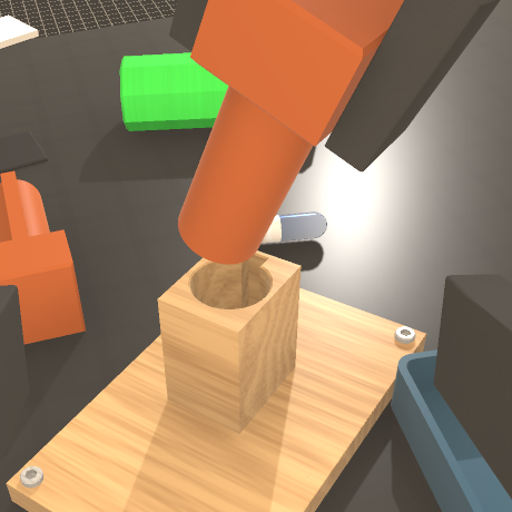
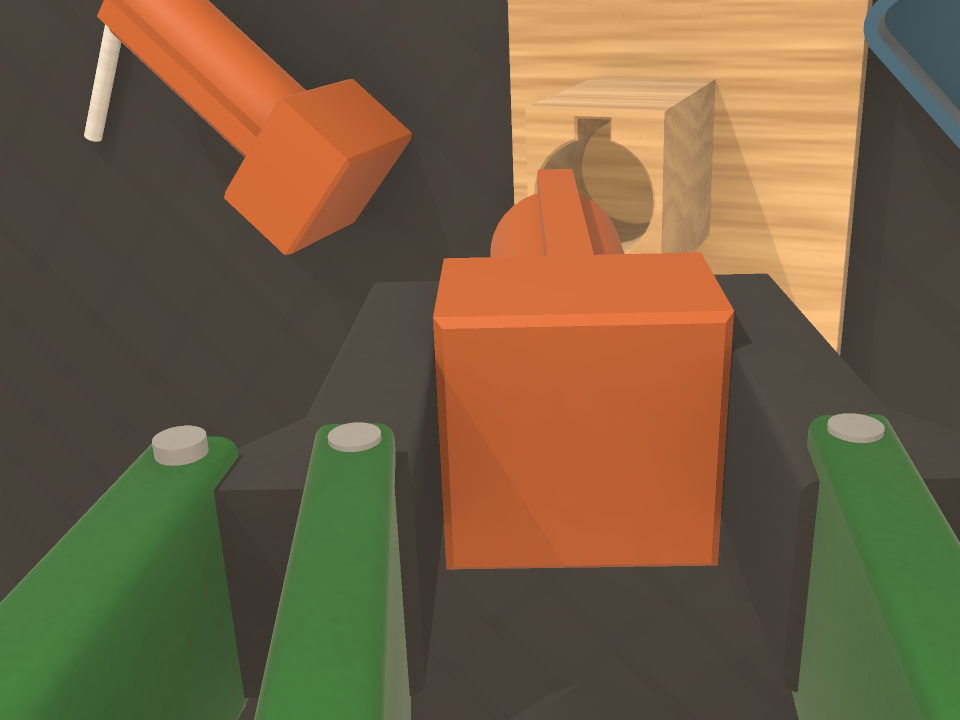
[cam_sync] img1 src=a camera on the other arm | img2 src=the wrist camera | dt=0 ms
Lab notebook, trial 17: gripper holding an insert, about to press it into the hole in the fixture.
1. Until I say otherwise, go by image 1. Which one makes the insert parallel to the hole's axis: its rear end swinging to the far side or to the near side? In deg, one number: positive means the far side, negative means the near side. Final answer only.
14
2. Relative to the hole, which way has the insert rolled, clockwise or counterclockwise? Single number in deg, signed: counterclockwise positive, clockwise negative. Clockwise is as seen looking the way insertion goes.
-1
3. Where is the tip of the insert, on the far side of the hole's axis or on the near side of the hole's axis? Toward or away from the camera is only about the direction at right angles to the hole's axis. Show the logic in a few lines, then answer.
Image 1: tip at (219, 230), hole at (230, 282)
Image 2: tip at (555, 254), hole at (593, 200)
Let g be the gap along the axis, d the offset away from image 1's camera, and s the offset to the right in image 1
s ≈ -2.7 mm
In image 1 it looks 13.9 mm out along the axis: 0.79 g + 0.62 d = 13.9
In image 2 it looks 3.6 mm across the axis (down is positive): -1.0 d + 0.08 s = 3.6
Solving: g = 20.6 mm, d = -3.8 mm
Final answer: near side
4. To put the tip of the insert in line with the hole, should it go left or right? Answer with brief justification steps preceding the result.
Tip at (219, 230), hole at (230, 282)
Gap along the axis ≈ 20.6 mm
Pushed straight in, it lands at (221, 290)
Its miss has a component of 9.5 px left
Scale that way ≈ 3.5 px/mm
Offset = 9.5 / 3.5 = 2.7 mm
Final answer: right
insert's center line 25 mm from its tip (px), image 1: (250, 162)
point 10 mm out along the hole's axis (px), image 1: (229, 254)
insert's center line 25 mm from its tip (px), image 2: (561, 302)
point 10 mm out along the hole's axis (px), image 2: (575, 213)
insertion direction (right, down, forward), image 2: [0.41, -0.36, 0.84]
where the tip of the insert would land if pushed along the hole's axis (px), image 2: (592, 224)
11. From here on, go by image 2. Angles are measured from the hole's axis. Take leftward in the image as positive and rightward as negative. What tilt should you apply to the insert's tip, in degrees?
-23°
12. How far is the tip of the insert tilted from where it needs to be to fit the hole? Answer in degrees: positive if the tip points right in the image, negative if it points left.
-23°
